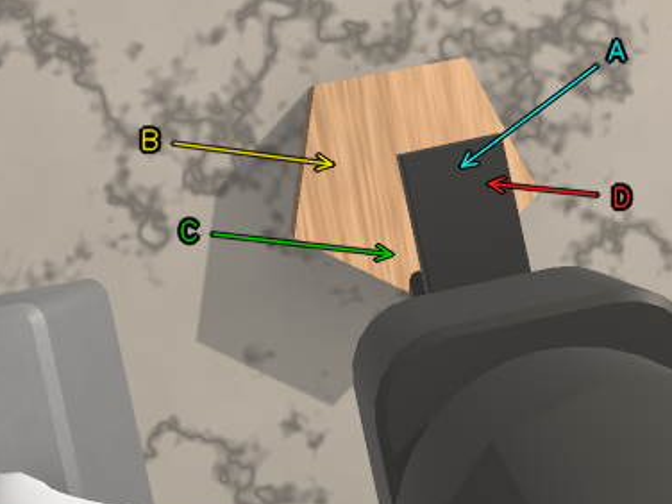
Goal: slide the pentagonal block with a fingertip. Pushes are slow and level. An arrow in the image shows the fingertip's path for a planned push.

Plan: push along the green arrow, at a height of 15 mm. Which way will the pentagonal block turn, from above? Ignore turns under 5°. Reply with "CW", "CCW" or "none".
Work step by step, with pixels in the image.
The push goes from [212, 234] to [391, 254].
In the image, it goes mostly right.
The center of mass is at [403, 174].
The push's line passes below the center of mass.
Pushing right, below the center of mass, turns it counterclockwise.
Answer: CCW
